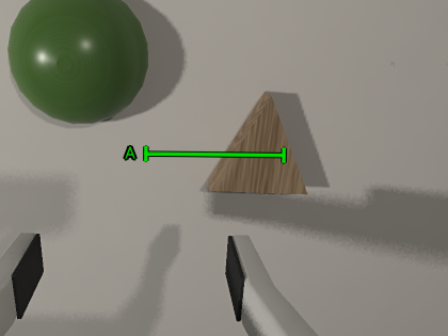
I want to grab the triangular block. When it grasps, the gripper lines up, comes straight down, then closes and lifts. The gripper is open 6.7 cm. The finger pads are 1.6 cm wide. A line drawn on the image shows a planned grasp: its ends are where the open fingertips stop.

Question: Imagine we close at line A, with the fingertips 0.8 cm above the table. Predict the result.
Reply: A finger hits the triangular block on the way in.
